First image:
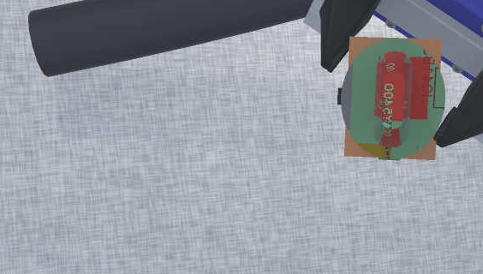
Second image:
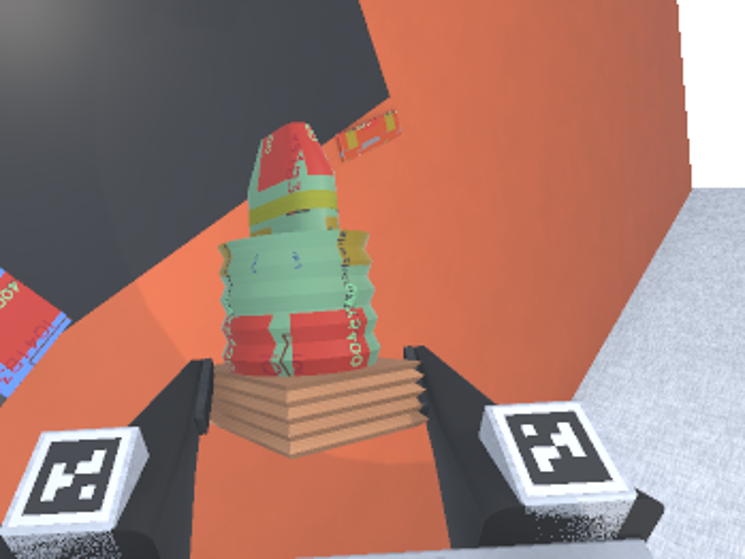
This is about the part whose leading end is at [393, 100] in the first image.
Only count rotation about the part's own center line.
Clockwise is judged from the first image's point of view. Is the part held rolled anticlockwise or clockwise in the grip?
anticlockwise

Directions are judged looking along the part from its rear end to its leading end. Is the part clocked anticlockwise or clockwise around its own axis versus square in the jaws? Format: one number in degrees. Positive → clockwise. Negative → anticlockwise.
32

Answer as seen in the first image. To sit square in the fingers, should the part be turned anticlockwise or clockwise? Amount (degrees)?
clockwise, 32°

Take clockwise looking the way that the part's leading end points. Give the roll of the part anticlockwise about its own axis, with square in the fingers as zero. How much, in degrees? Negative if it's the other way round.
-32
